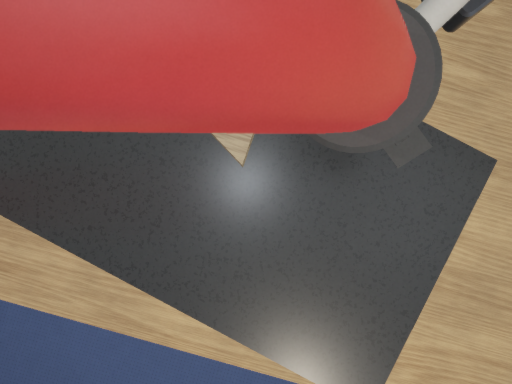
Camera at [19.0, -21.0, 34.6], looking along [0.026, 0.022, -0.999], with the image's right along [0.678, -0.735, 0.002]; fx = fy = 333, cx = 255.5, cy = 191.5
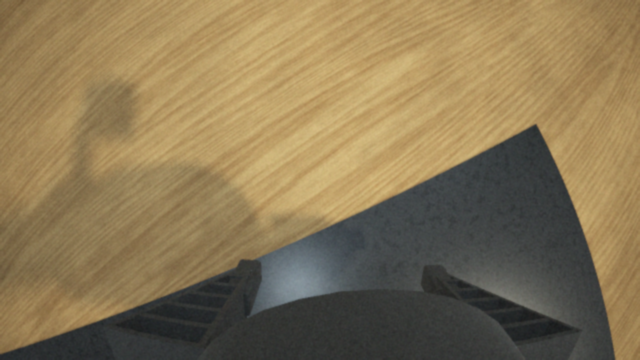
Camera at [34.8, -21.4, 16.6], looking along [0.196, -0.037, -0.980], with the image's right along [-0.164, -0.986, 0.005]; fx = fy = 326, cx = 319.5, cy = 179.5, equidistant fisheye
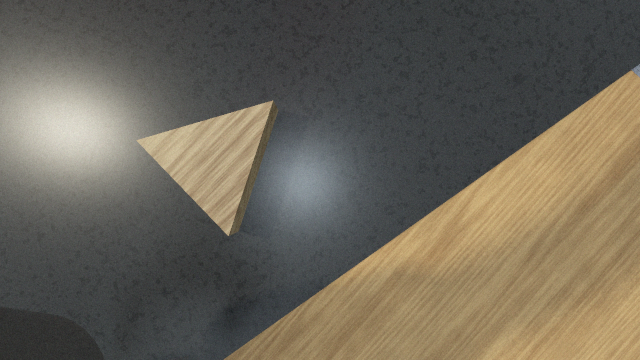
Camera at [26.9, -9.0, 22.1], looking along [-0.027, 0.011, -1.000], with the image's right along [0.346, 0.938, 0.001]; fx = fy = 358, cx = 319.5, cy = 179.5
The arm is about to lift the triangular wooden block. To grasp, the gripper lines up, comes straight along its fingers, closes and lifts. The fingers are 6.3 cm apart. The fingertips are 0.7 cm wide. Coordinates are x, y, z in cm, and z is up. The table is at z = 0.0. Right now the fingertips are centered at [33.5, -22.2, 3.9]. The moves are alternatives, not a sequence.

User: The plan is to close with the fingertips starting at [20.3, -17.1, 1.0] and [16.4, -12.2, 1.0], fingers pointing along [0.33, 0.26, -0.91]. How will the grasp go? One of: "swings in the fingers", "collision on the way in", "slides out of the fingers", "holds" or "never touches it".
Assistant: collision on the way in

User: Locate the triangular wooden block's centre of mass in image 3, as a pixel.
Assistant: [219, 160]

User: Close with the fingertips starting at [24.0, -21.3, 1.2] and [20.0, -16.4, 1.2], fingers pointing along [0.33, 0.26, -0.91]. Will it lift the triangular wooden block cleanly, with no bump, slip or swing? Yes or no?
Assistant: No
